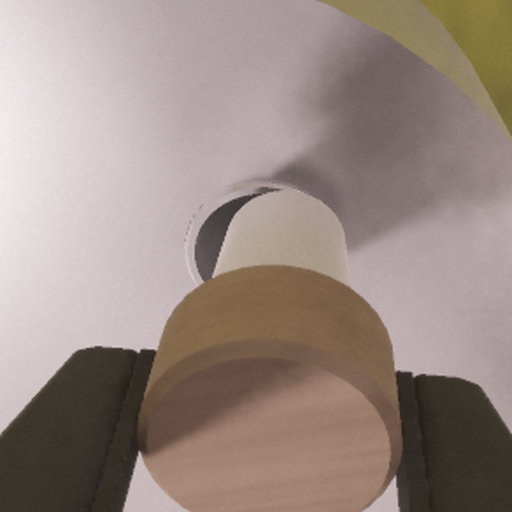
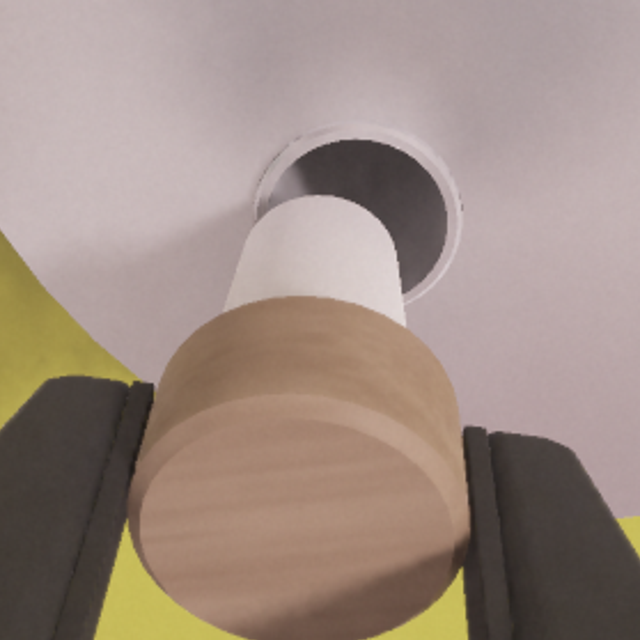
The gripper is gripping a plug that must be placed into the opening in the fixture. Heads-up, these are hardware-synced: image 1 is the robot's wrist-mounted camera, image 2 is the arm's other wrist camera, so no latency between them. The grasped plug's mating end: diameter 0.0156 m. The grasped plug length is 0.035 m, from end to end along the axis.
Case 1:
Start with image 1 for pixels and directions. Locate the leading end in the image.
(285, 245)
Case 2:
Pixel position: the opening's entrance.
(261, 255)
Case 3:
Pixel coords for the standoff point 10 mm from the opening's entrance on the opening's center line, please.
(260, 301)
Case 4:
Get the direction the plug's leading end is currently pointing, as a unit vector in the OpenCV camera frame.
[0.11, -0.60, 0.79]
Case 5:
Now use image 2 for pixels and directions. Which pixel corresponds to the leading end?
(318, 266)
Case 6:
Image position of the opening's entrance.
(355, 226)
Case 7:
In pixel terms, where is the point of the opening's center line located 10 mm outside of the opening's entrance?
(347, 280)
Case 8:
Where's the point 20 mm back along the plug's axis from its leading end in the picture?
(307, 399)
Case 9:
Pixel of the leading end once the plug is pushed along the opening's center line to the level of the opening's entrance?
(321, 252)
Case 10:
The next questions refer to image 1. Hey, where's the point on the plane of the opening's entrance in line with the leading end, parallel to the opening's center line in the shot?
(284, 234)
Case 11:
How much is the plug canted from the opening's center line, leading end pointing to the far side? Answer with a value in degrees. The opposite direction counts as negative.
1
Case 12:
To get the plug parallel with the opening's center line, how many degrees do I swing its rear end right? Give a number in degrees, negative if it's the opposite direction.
3
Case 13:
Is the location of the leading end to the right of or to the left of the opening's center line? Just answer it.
right
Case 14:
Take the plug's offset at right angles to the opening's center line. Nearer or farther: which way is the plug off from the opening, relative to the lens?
Nearer
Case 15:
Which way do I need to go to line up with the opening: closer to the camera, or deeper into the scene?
Deeper into the scene.
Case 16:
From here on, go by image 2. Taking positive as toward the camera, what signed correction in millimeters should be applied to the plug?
+3 mm
